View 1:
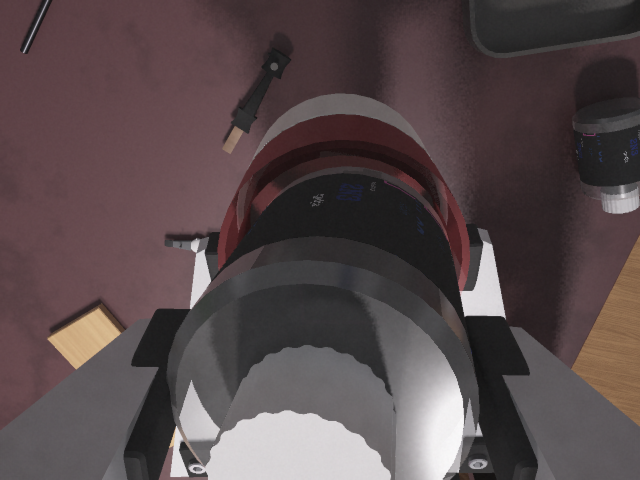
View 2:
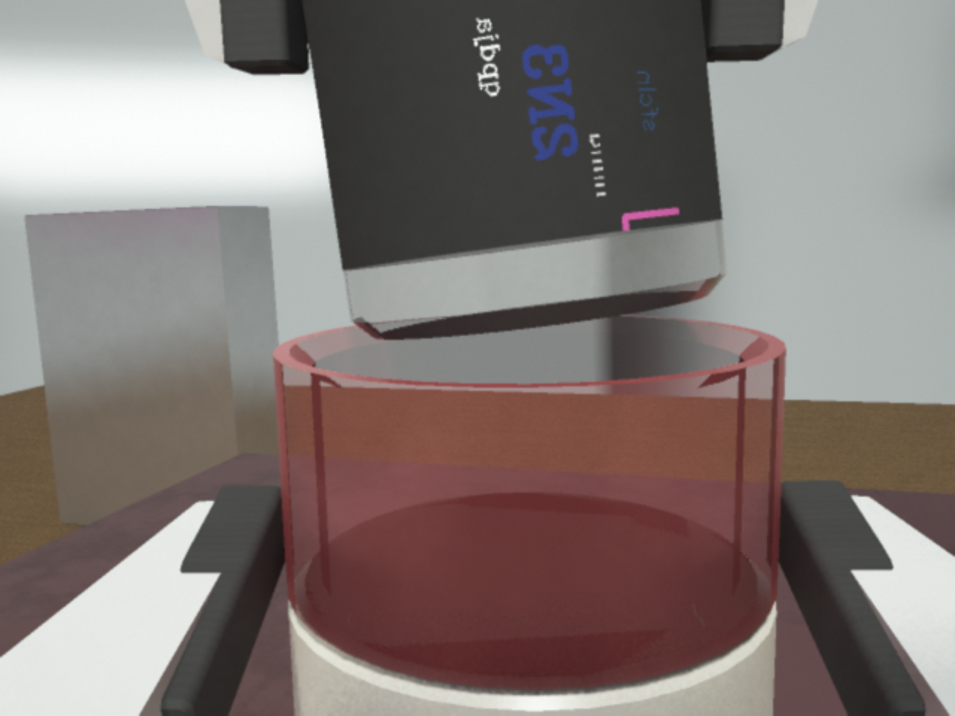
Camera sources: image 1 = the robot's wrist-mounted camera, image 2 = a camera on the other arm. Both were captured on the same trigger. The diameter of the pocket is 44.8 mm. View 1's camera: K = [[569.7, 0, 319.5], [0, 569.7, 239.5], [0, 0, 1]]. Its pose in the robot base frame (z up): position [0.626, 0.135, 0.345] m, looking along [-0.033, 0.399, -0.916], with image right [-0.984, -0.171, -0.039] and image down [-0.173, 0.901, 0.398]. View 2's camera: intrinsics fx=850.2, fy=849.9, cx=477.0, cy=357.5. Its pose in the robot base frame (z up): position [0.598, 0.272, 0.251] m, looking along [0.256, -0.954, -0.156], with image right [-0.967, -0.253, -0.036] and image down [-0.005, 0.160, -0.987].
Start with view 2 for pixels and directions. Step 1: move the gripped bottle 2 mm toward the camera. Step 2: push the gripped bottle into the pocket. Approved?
Not yet. Swing the gripped bottle's rear end 7° right and 2° toward the camera, pivoting on its leading end. Then make that move, and slide it straight in.
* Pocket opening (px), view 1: [343, 263]
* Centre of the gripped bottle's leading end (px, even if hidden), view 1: [350, 260]
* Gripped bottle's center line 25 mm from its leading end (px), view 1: [336, 321]
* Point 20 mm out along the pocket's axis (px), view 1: [344, 314]
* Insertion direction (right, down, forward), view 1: [0.02, -0.40, 0.92]
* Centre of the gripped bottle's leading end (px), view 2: [538, 313]
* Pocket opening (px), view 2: [524, 339]
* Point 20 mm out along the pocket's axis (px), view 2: [522, 145]
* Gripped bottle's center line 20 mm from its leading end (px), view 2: [514, 124]
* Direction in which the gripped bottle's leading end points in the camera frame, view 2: [0.13, 0.99, 0.11]
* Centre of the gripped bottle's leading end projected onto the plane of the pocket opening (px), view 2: [538, 337]
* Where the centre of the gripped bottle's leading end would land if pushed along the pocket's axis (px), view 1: [349, 255]
